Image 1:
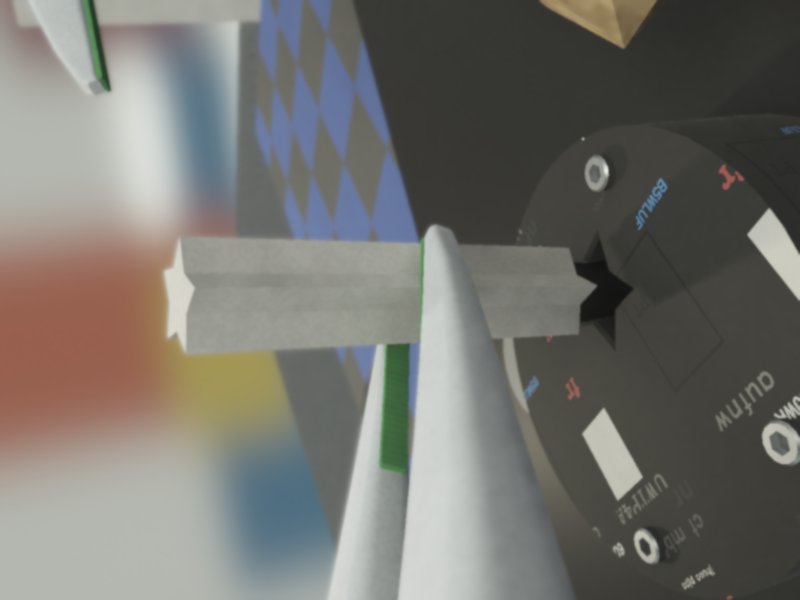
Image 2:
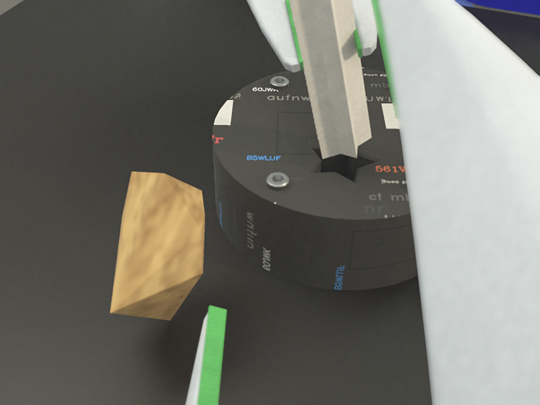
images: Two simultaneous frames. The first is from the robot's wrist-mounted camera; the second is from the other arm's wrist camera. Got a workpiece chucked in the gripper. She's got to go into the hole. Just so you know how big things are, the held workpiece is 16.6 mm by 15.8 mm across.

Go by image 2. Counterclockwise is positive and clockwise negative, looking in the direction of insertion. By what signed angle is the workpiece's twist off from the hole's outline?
+6°

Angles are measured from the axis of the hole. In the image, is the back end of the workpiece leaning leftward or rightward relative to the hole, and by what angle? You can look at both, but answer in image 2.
Leftward, 13°

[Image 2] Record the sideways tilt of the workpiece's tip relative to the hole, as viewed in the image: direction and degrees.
Right, 13°

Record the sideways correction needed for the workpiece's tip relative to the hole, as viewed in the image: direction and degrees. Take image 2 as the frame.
Left, 13°

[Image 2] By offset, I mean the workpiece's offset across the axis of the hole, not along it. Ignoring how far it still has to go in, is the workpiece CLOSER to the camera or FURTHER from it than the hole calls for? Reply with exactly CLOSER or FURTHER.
CLOSER

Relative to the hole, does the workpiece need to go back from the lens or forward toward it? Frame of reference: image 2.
Back from the lens, 1.0 mm.
